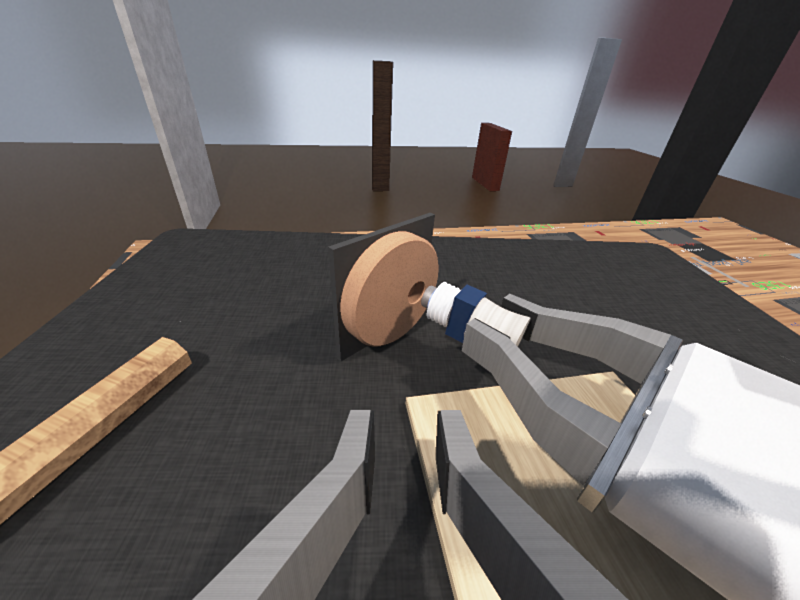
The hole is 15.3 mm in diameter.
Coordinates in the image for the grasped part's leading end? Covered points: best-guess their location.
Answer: (426, 295)
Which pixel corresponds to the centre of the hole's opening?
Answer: (416, 292)
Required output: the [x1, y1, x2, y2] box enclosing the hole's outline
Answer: [408, 281, 424, 303]
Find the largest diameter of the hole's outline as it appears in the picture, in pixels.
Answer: 24 px
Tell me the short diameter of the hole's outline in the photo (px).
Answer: 13 px
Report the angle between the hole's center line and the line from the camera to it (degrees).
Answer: 57.5°
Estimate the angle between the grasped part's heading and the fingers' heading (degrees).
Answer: 12.7°
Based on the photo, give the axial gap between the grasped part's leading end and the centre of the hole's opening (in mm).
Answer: 10 mm
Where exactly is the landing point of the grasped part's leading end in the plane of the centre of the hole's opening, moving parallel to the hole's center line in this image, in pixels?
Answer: (414, 288)
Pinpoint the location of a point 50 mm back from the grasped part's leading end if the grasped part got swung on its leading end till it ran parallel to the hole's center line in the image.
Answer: (496, 336)
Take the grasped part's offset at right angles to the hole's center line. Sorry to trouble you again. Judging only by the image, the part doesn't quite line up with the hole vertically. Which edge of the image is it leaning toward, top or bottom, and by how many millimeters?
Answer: Top, 2 mm
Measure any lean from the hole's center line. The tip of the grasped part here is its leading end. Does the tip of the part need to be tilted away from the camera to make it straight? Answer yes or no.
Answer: yes
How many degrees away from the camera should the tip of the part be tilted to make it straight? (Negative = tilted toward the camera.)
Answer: 11.4°
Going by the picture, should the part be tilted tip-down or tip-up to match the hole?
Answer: tip-up
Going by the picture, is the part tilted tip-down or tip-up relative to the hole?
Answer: tip-down
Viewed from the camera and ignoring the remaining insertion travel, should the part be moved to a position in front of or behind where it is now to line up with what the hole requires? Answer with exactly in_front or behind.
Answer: behind
